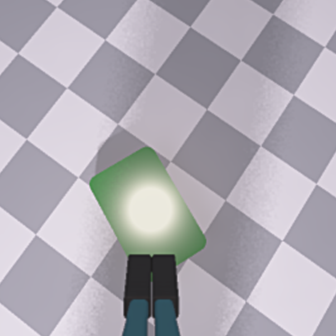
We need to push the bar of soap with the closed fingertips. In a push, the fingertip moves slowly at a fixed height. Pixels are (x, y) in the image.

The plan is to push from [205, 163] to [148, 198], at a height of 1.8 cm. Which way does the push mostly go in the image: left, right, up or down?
left

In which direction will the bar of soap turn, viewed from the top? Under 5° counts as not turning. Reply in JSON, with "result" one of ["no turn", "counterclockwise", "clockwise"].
{"result": "counterclockwise"}
